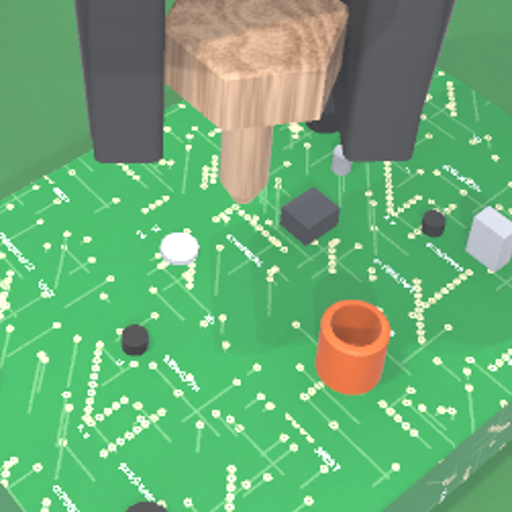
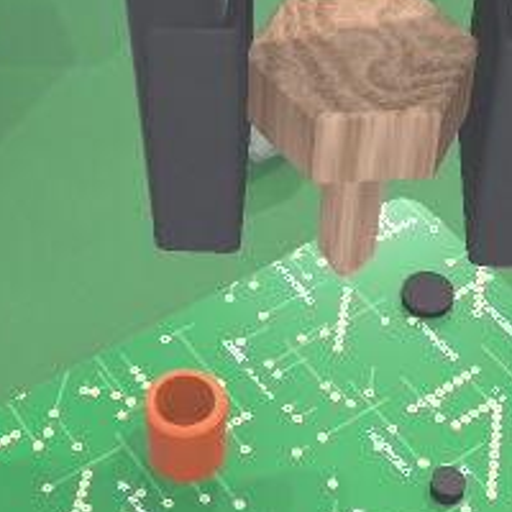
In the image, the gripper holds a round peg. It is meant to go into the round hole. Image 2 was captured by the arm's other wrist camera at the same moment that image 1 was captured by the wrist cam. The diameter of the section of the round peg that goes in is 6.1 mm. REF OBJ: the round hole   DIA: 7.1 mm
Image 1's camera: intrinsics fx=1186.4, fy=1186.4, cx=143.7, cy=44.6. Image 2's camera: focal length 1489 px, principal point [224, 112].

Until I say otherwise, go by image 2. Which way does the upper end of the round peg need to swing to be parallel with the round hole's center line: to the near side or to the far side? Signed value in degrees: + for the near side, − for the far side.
1
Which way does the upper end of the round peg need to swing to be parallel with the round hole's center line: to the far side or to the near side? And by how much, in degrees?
1 degree to the near side
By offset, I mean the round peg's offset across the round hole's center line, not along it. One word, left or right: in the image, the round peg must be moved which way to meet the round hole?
left
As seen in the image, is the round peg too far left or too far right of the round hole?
Too far right
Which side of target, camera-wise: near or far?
Near.
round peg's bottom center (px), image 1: [242, 196]
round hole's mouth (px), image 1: [356, 325]
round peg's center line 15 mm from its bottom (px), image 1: [249, 110]
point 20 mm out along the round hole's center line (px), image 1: [373, 229]
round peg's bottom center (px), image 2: [345, 267]
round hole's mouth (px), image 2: [184, 400]
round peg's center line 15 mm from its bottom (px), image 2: [353, 161]
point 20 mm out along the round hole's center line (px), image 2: [180, 288]
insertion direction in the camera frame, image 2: [0.00, 0.72, 0.69]
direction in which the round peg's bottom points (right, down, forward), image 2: [0.00, 0.74, 0.67]
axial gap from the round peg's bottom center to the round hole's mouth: 26 mm
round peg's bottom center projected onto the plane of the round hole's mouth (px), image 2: [333, 413]
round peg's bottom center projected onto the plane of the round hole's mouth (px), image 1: [232, 322]
